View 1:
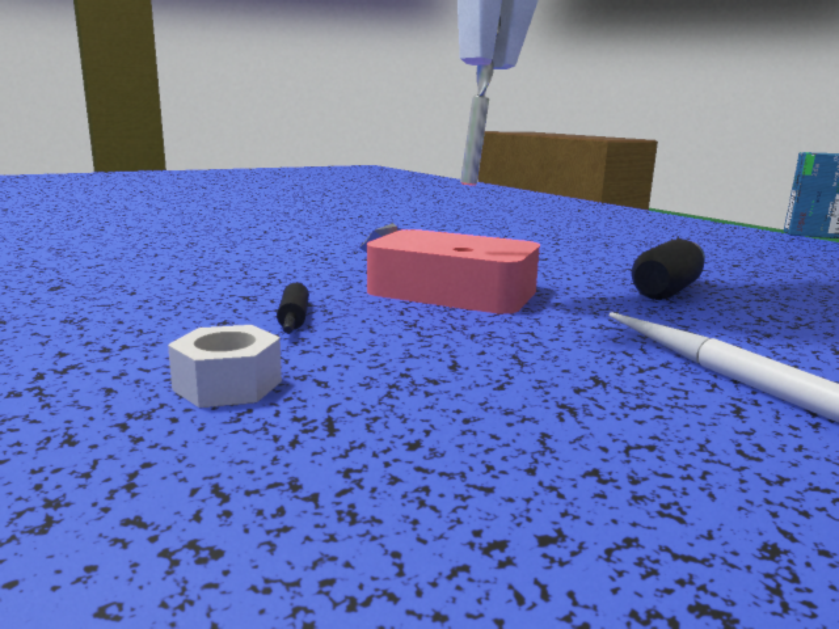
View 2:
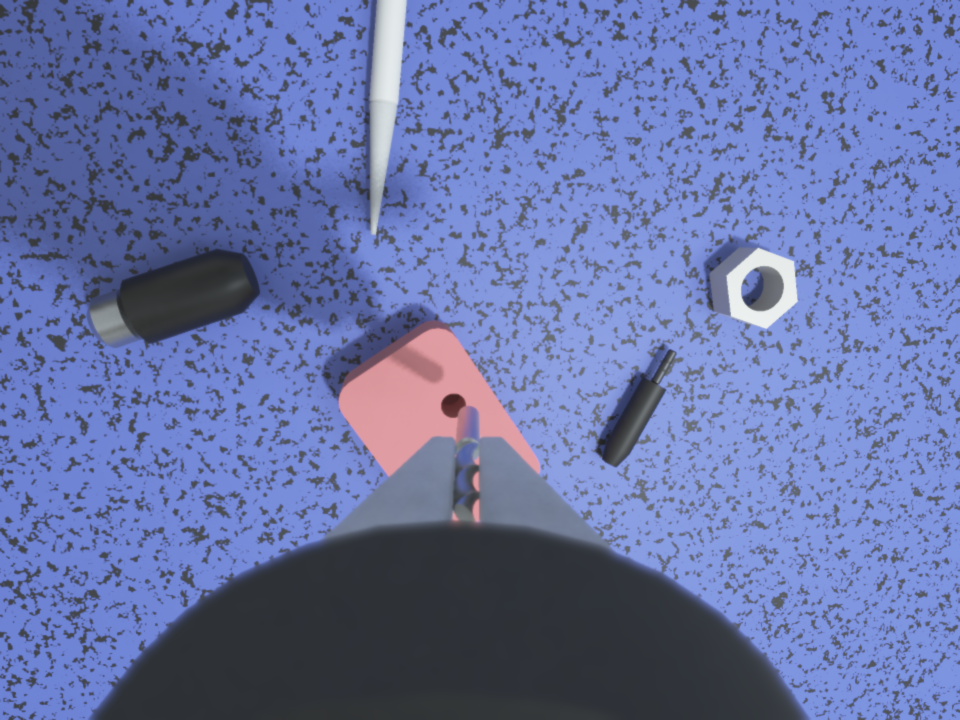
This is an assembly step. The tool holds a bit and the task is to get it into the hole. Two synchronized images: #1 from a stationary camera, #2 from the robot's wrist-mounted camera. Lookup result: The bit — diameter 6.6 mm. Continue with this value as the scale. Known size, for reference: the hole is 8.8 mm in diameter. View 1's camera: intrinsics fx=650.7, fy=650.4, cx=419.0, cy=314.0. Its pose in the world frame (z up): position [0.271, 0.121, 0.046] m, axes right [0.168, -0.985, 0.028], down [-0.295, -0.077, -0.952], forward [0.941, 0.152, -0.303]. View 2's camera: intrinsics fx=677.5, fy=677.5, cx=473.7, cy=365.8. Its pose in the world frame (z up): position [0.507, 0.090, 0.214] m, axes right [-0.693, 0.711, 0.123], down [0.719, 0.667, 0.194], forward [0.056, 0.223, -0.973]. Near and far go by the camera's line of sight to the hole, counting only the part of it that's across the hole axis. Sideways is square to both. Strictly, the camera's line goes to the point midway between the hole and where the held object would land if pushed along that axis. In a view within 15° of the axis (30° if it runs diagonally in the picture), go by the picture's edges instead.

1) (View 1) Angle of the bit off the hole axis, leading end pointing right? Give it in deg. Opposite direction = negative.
-5.6

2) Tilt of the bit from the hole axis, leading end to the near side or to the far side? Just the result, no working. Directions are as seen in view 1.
Near side

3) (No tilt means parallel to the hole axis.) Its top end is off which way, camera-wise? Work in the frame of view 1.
Away from the camera.

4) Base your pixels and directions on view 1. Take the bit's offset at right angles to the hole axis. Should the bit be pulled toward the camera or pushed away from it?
pushed

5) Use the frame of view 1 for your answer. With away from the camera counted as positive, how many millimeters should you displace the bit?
4 mm
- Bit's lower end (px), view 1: (468, 184)
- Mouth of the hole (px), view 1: (463, 249)
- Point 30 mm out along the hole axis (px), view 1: (466, 175)
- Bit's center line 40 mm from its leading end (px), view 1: (483, 78)
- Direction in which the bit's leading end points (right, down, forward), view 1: [-0.13, 0.96, 0.23]
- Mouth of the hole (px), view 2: (453, 405)
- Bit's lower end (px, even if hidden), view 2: (468, 415)
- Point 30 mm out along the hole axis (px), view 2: (462, 430)
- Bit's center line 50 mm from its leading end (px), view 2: (466, 473)
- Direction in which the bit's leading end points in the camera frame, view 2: [0.00, -0.19, 0.98]
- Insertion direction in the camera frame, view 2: [-0.12, -0.19, 0.97]
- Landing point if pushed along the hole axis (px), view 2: (459, 394)
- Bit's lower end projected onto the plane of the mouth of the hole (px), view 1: (464, 251)

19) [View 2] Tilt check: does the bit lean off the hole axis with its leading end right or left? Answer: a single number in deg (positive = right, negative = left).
6.6

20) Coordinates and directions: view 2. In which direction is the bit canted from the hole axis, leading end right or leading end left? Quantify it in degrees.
Right, 6.6°
